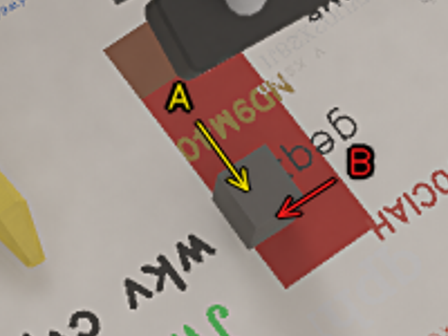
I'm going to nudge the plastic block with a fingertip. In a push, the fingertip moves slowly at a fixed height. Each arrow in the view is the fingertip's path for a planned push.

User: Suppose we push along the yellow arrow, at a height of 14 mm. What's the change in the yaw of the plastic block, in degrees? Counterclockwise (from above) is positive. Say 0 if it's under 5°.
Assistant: 0

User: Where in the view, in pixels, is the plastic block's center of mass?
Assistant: [256, 198]

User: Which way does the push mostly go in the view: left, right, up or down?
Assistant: down
